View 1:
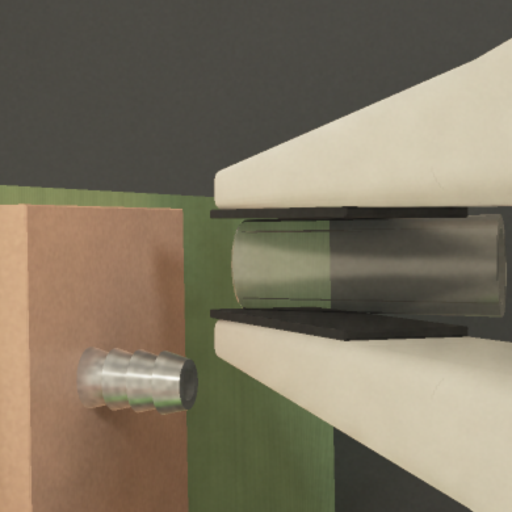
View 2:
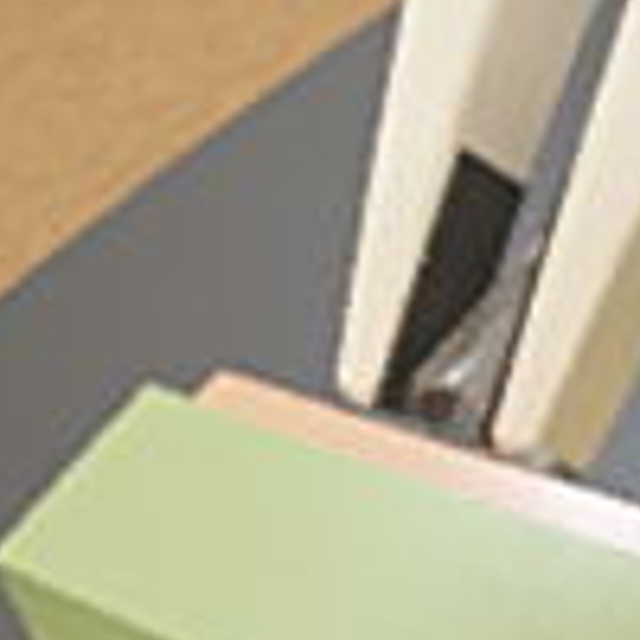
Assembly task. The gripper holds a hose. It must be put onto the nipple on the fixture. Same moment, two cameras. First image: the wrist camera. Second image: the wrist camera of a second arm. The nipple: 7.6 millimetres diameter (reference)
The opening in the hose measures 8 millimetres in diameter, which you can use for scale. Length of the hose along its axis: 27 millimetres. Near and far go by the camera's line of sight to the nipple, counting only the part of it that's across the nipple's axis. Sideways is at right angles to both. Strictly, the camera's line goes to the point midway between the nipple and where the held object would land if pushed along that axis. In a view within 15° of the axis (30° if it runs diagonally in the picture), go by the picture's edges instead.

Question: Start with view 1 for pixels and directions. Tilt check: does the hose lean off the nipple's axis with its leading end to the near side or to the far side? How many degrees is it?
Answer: 2° to the near side
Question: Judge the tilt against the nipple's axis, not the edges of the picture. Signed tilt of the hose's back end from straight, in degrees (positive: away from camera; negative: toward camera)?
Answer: +2°
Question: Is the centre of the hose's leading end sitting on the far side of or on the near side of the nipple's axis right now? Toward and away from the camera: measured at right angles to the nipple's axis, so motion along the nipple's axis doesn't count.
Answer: Far side
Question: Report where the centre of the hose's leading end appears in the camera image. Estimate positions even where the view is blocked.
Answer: (244, 264)
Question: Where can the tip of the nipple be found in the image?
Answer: (188, 384)
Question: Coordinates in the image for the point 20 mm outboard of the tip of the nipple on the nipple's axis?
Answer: (367, 396)
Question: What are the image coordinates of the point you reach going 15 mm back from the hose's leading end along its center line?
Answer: (379, 265)
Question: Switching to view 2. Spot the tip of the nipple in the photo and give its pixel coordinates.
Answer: (547, 472)
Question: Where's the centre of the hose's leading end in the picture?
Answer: (450, 424)
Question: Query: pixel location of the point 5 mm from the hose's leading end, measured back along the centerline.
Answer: (478, 391)
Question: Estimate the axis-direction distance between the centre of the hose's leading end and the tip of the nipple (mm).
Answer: 5.4
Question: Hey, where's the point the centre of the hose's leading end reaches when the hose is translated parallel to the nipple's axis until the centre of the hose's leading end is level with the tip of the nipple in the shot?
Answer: (420, 463)
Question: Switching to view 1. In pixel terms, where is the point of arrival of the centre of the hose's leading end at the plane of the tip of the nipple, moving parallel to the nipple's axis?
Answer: (200, 264)
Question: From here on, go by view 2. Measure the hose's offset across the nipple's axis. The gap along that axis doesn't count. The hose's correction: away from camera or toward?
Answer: Toward the camera.
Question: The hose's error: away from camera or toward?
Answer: Away from the camera.
